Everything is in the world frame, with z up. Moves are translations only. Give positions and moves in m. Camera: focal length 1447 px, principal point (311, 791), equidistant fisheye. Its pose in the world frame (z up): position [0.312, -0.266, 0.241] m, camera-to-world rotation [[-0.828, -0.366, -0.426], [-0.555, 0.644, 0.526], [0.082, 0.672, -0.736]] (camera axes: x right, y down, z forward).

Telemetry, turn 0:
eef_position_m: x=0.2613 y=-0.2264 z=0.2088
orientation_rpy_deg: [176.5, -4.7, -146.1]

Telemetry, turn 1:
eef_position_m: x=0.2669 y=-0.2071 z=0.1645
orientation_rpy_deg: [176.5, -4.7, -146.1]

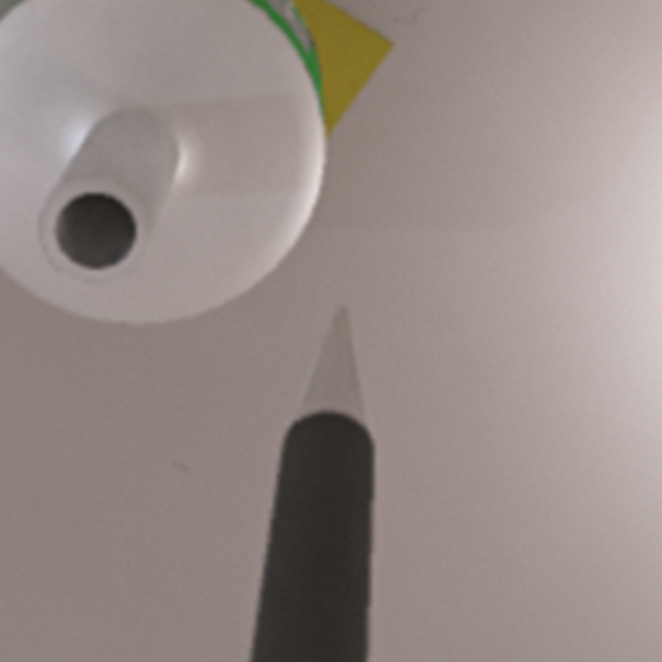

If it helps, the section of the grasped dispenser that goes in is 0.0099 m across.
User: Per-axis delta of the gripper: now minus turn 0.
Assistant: x=0.0056 y=0.0193 z=-0.0443
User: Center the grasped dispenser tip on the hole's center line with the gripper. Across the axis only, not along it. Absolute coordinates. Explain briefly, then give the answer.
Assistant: Now at x=0.2669 y=-0.2071 z=0.1645
Move by x=0.0327 y=0.0089 z=-0.0032
x: 0.2669 + 0.0327 = 0.2996
y: -0.2071 + 0.0089 = -0.1982
z: 0.1645 - 0.0032 = 0.1613
So: x=0.2996 y=-0.1982 z=0.1613
